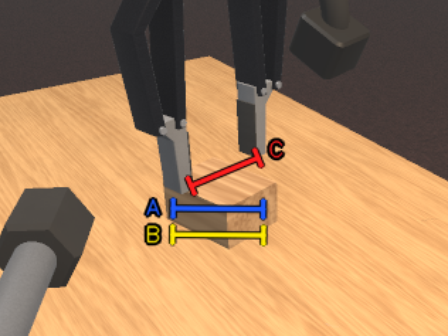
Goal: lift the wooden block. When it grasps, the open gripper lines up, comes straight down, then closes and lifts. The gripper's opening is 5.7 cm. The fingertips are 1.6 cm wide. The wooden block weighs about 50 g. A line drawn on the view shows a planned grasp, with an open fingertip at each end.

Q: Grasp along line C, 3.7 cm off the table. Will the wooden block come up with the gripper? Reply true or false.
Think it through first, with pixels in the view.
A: Open fingertips: (191, 185) and (258, 157)
Way in: clear.
Between the pads: nothing. They close 0.7 cm short of it.
Answer: false
